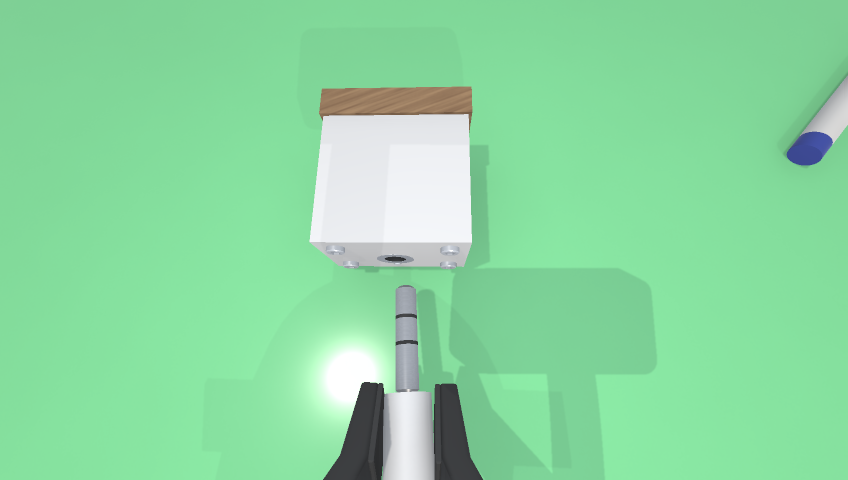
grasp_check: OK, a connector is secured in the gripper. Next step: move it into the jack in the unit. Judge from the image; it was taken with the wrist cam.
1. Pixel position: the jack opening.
(395, 259)
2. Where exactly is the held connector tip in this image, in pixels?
(405, 287)
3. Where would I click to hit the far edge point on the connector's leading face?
(405, 289)
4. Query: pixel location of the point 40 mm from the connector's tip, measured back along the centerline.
(408, 436)
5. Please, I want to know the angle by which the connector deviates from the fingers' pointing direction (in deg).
28°
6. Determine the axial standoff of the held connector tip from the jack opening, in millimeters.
8.9 mm
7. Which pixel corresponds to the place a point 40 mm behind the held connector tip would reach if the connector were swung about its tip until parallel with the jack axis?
(401, 432)
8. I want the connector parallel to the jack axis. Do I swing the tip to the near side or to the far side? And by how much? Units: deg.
near side, 11°
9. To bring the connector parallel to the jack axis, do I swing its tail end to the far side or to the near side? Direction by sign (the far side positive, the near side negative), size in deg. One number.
11
